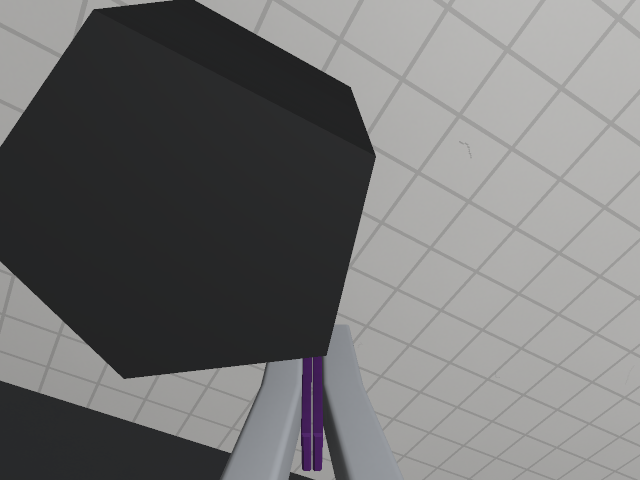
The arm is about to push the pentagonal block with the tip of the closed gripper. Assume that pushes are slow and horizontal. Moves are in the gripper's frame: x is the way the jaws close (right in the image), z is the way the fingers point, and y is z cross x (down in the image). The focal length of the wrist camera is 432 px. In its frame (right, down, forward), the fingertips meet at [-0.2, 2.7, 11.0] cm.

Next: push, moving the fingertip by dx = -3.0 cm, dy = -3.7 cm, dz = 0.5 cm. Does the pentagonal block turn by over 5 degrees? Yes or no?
Yes

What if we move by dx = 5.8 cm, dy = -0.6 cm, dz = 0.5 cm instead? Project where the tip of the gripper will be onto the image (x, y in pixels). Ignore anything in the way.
[537, 315]

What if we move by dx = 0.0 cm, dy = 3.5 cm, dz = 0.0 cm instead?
[312, 418]

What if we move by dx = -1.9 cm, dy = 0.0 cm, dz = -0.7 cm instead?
[232, 367]
